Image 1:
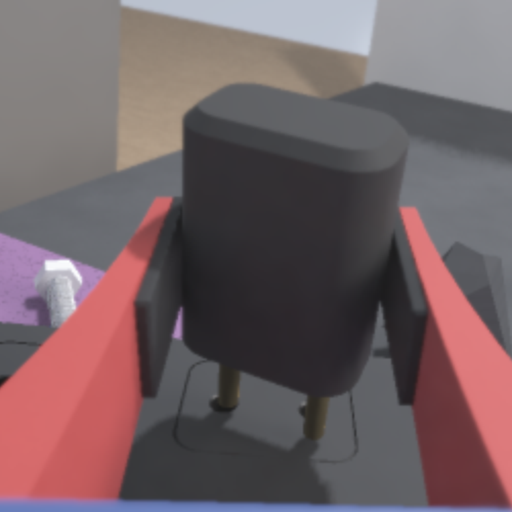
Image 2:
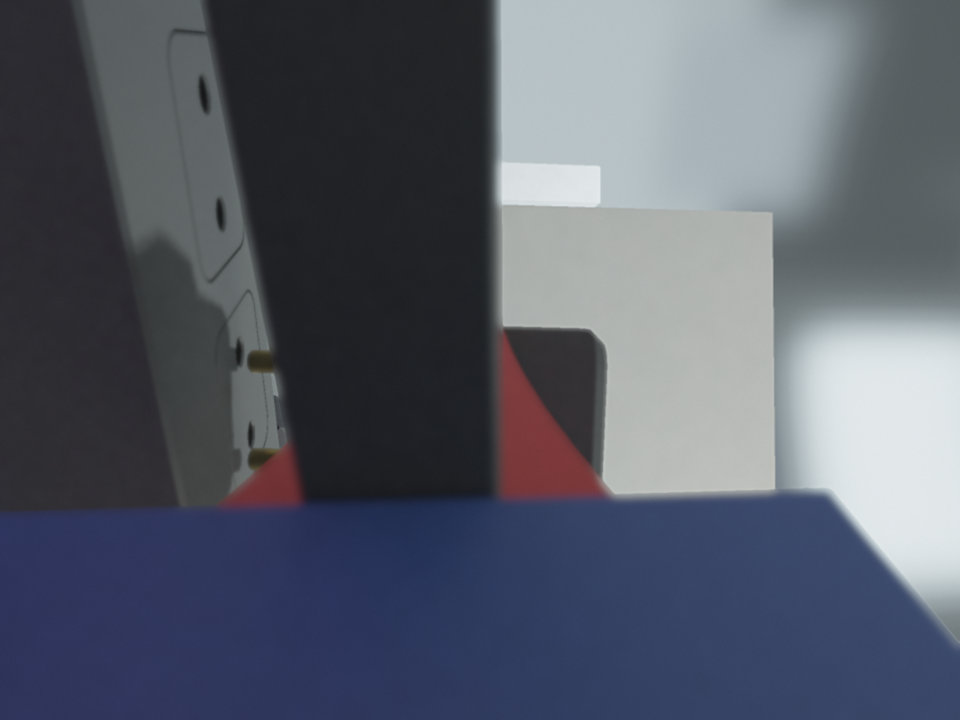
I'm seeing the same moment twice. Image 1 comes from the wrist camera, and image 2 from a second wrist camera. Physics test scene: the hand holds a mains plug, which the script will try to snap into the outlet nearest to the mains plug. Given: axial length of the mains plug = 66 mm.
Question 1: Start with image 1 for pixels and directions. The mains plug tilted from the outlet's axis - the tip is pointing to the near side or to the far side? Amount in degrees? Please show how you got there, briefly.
Tip at [269, 417]
50 mm back along its center line: [289, 203]
If it were straight, that would be at [299, 188]
The difference has a component of 13.5 px to the near side
At about 2.11 px/mm, that's 13.5 / 2.11 = 6.4 mm
Its back end leans asin(6.4 / 50) = 7° that way, so its tip points to the far side
Answer: 7° to the far side
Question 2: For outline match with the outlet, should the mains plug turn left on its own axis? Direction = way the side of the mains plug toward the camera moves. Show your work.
Across its tip, its midline runs from [219, 398] to [323, 436]
Matched to the outlet, that would run from [212, 413] to [326, 420]
So it's rolled about 22° left
Answer: No
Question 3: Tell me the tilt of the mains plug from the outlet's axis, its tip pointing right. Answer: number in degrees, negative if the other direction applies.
1
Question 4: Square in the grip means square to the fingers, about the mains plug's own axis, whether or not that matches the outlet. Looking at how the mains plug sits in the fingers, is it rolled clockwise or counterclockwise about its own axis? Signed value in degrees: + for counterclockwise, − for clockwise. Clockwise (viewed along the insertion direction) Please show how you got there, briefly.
Across its tip, its midline runs from [219, 398] to [323, 436]
Square in the fingers, that would run from [212, 413] to [326, 420]
So it's rolled about 22° clockwise
Answer: -22
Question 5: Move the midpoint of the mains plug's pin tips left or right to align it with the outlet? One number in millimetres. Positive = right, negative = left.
-0.6
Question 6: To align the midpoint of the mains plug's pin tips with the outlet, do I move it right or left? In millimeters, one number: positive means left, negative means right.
0.6
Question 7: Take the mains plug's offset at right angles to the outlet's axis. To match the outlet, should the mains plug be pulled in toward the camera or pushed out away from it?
Pushed out
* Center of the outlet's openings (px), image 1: [268, 406]
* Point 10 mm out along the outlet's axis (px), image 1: [273, 367]
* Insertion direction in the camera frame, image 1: [-0.13, 0.92, 0.36]
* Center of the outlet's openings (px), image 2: [246, 394]
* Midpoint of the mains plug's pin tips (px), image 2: [250, 410]
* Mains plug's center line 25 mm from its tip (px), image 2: [380, 414]
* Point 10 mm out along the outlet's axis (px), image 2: [297, 394]
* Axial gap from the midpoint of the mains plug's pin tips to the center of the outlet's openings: 2.0 mm
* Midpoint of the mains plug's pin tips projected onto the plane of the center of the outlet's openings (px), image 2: [239, 410]
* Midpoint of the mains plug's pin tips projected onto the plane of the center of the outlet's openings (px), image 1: [268, 425]
